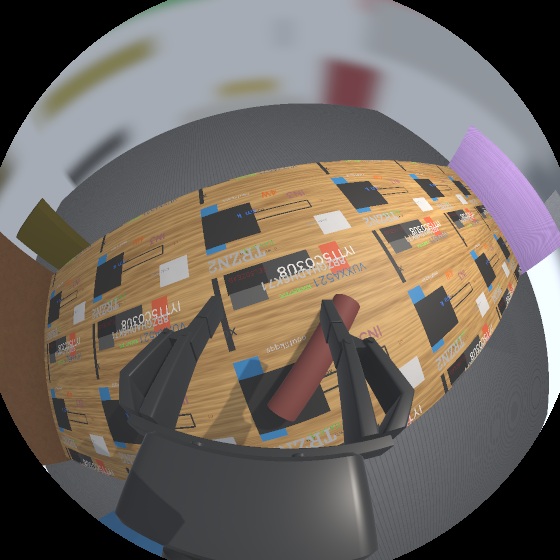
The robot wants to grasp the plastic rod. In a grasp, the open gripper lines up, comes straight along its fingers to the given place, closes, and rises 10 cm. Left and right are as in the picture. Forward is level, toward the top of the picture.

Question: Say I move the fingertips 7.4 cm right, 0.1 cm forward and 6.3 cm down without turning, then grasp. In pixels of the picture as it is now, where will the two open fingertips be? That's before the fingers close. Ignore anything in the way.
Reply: (300, 320) and (366, 319)

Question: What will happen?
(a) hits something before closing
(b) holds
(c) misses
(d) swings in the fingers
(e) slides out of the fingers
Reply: d

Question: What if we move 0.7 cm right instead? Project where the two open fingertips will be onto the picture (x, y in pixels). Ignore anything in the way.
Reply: (230, 306) and (328, 309)

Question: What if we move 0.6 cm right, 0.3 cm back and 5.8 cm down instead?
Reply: (241, 322) and (315, 324)

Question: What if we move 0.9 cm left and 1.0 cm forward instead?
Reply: (214, 295) and (309, 298)

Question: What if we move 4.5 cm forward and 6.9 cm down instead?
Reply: (241, 287) and (307, 289)

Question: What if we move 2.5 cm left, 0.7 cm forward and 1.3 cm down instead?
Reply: (203, 302) and (290, 305)

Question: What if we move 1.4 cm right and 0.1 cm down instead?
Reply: (237, 307) and (335, 309)

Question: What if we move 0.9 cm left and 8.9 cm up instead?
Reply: (157, 254) and (340, 255)

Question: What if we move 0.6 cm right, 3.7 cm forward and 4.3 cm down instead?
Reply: (241, 285) and (315, 287)
